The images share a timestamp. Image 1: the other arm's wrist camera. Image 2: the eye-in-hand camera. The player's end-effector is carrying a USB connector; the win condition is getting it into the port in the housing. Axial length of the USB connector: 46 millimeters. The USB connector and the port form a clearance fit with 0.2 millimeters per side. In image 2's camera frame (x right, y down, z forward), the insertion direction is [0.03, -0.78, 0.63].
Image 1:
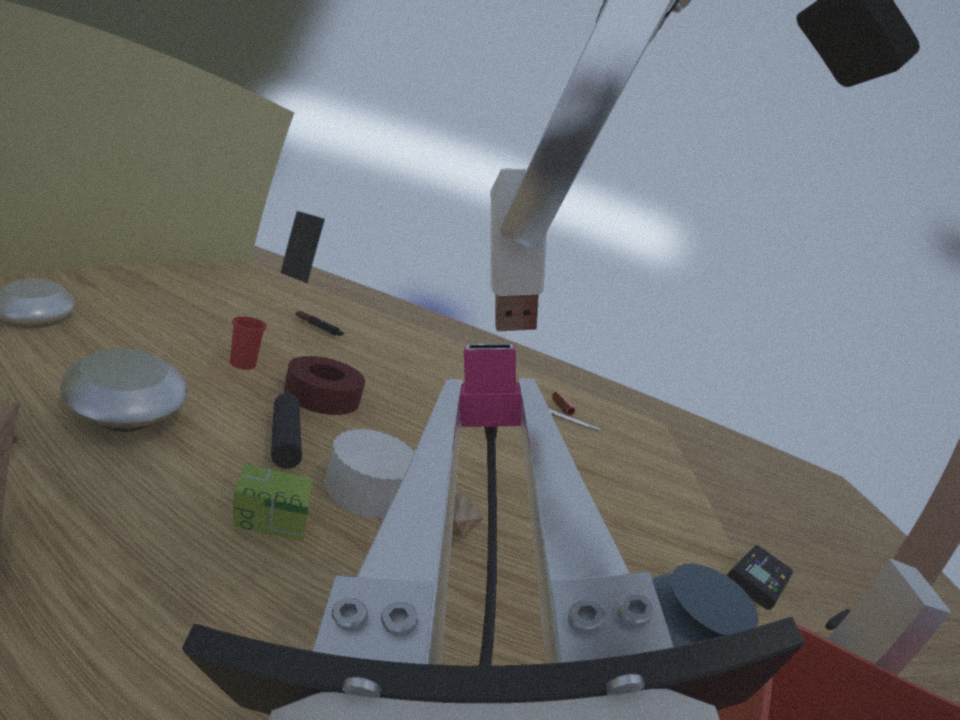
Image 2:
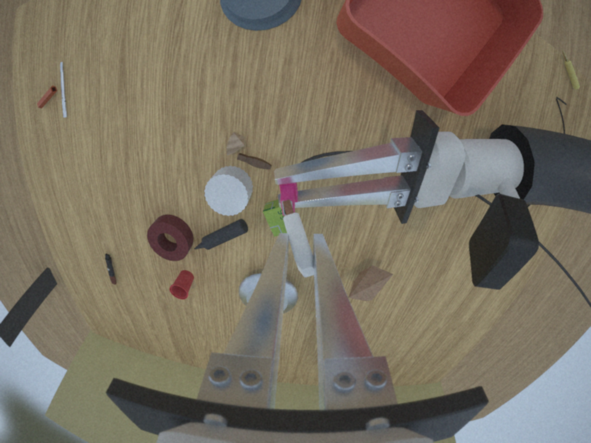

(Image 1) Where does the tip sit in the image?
(515,327)

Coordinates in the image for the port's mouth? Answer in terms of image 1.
(489,346)

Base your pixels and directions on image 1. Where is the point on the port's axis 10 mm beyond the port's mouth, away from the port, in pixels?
(489,313)

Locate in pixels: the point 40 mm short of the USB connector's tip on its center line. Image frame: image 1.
(518,191)

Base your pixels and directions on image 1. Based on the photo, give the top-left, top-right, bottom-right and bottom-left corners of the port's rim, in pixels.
(469,345), (509,344), (510,348), (468,348)

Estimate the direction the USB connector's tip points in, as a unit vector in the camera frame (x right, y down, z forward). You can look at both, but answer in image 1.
[0.01, 0.86, 0.51]

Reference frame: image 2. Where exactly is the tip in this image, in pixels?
(288,206)

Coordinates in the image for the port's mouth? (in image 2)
(287,208)

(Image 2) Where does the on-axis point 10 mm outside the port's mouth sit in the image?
(286,220)

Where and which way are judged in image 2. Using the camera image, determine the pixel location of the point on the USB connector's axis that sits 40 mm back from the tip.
(305,262)

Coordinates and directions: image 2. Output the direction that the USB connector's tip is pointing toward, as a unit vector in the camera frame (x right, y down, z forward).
[-0.23, -0.74, 0.64]

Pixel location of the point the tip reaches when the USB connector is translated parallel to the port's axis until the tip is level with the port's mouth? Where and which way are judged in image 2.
(288,199)

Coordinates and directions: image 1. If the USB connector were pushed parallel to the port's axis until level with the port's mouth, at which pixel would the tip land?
(515,347)

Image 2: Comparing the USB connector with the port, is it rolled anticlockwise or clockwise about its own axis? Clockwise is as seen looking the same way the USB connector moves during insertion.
Anticlockwise

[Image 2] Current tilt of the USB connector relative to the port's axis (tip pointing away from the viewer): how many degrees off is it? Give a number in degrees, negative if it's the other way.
+3.0

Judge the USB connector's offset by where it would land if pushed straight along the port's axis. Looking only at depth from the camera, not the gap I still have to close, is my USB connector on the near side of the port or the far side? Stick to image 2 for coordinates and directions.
It's on the near side.

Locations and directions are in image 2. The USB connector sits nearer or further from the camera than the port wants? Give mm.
Nearer, 7.9 mm.

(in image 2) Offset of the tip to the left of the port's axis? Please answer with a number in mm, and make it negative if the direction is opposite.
-0.2

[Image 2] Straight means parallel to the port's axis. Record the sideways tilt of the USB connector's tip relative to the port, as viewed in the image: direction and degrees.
Left, 15.0°

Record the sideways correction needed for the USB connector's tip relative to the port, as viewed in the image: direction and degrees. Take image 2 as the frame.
Right, 15.0°

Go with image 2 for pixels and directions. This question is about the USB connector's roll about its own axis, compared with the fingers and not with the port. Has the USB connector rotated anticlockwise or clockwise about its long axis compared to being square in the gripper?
Anticlockwise

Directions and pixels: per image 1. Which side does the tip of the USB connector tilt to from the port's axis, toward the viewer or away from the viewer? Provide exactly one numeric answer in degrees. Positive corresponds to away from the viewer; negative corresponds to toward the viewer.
+15.2

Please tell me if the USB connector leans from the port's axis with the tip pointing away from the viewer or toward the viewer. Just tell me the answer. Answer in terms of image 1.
Away
